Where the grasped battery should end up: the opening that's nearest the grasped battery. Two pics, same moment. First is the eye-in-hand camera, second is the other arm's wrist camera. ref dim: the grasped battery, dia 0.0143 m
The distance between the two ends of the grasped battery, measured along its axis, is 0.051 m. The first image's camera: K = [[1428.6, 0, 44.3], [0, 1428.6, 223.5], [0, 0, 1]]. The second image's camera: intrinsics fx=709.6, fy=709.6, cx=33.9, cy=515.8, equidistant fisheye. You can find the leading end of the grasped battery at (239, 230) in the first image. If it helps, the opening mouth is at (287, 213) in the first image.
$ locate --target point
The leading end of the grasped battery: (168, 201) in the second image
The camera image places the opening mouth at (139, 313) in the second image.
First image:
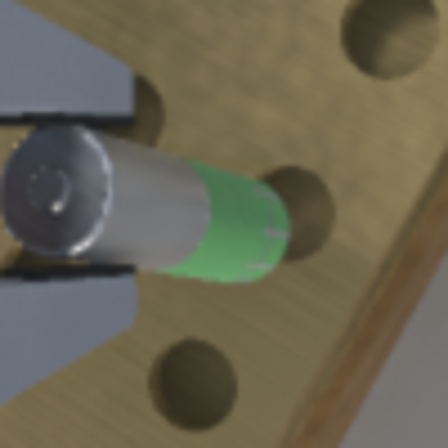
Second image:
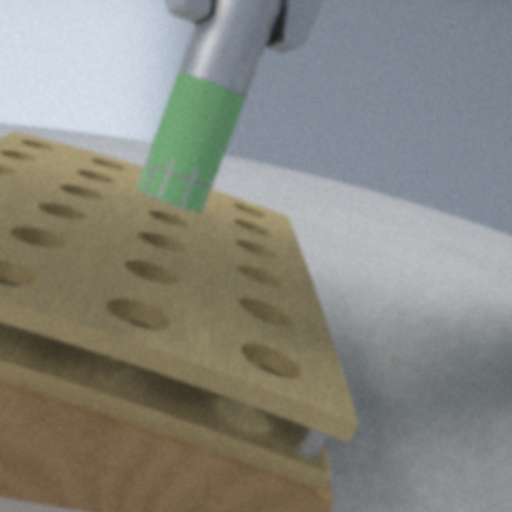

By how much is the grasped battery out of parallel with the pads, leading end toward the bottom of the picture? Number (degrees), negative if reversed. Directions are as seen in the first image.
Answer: 6.6

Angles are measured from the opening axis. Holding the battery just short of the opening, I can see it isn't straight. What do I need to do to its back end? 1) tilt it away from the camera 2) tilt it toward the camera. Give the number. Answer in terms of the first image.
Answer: 2

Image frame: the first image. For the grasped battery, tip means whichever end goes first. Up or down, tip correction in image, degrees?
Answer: Up 6.9°
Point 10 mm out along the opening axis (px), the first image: (269, 214)
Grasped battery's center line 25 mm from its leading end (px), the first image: (158, 212)
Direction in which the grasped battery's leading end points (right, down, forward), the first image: [0.51, 0.09, 0.86]
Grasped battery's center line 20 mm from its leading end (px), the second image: (202, 111)
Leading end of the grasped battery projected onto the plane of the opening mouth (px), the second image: (132, 314)
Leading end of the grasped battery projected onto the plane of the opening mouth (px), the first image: (292, 225)

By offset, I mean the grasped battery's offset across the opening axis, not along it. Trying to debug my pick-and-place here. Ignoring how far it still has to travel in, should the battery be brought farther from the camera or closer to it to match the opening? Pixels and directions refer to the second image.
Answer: Farther

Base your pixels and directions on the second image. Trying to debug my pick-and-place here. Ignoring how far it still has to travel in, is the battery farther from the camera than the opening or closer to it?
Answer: Closer
